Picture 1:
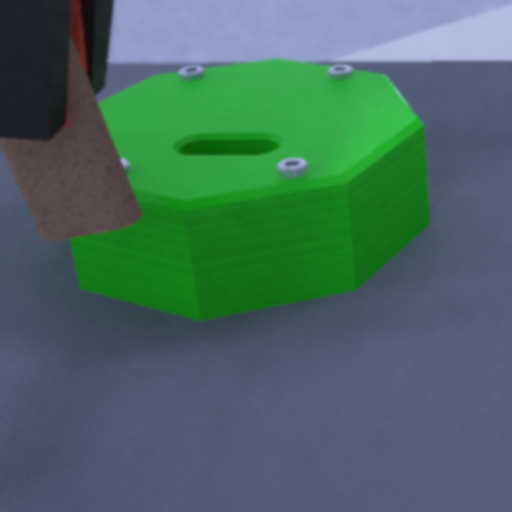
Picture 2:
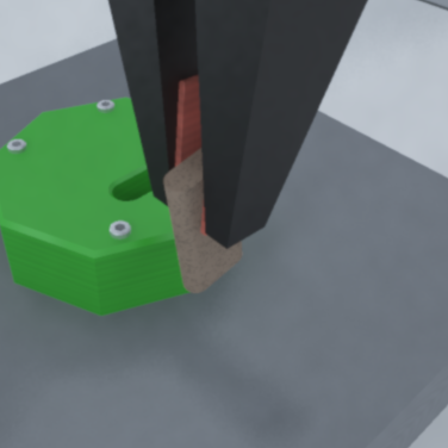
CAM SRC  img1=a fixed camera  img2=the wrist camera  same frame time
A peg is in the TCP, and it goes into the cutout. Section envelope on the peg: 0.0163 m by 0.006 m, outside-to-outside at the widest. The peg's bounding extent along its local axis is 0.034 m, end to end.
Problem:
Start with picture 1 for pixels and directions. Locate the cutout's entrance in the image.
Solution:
(228, 143)

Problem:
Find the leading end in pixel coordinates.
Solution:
(92, 225)

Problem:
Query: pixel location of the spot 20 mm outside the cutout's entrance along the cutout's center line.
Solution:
(214, 40)

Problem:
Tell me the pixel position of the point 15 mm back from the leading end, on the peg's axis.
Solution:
(55, 139)

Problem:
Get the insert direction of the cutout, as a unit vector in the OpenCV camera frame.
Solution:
[0.03, 0.91, 0.41]

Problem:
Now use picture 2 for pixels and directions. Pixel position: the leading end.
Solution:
(213, 267)

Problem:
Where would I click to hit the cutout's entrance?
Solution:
(142, 180)

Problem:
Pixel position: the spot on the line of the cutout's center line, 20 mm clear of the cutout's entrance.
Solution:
(139, 117)

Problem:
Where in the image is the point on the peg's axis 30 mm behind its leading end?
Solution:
(202, 177)

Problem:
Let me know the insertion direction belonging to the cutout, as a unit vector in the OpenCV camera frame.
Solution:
[-0.01, 0.72, 0.69]

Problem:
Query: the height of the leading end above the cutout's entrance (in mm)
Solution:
3.2 mm

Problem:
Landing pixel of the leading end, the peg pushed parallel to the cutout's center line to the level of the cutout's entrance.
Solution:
(212, 277)

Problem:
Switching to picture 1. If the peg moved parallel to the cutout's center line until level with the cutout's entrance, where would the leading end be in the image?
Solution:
(95, 243)

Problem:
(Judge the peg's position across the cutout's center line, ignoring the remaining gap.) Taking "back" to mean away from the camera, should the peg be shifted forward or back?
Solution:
back

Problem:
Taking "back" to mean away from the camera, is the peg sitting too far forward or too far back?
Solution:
too far forward

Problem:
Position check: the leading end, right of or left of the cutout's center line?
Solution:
left

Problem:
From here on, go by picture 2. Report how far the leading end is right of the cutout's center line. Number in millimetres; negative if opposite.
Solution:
17.3

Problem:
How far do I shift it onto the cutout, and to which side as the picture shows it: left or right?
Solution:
17.3 mm to the left
